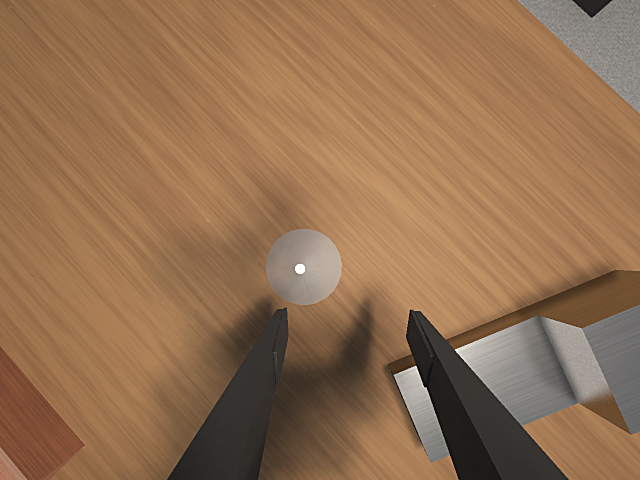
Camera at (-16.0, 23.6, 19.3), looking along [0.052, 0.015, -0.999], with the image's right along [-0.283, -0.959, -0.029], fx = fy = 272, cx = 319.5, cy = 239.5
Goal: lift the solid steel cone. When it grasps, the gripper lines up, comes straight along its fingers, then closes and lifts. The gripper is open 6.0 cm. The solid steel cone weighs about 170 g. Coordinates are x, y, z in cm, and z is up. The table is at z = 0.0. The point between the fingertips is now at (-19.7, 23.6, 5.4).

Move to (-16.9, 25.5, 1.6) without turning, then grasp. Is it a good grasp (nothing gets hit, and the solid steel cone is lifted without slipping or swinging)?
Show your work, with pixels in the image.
Open fingertips: (257, 274) and (349, 274)
Their height above the table: 1.6 cm
Way in: clear.
The fingers overlap it by 0.8 cm from their tips.
They meet a corner or a slope.
That's too steep for friction to hold.
Answer: No.

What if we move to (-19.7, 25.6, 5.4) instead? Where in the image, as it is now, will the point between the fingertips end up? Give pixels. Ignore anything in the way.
(309, 333)

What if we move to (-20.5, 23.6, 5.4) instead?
(353, 338)

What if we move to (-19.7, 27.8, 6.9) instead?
(260, 356)

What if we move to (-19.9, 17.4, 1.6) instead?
(437, 283)
